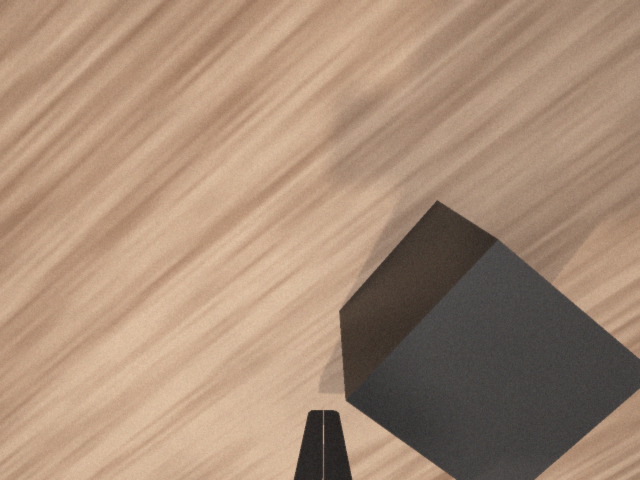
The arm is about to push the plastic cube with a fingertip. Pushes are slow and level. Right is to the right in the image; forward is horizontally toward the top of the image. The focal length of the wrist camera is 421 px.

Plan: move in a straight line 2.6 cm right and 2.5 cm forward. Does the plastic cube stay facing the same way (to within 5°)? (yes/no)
yes

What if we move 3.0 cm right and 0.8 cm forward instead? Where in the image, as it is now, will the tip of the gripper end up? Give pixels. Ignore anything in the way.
(421, 394)
